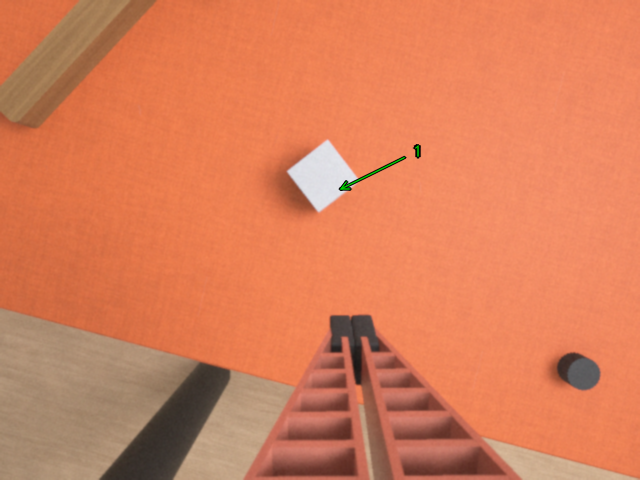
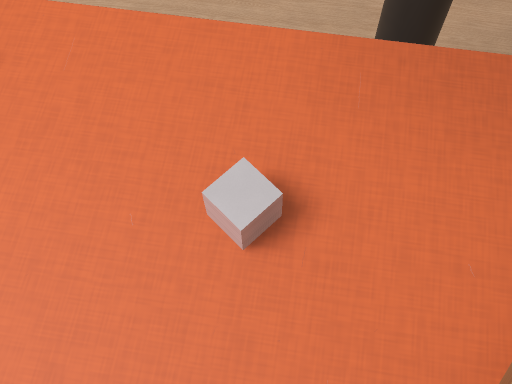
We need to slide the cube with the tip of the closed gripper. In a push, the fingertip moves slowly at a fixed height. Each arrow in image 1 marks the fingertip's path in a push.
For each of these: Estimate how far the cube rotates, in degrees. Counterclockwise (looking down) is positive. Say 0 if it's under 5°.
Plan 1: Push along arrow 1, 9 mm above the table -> -37
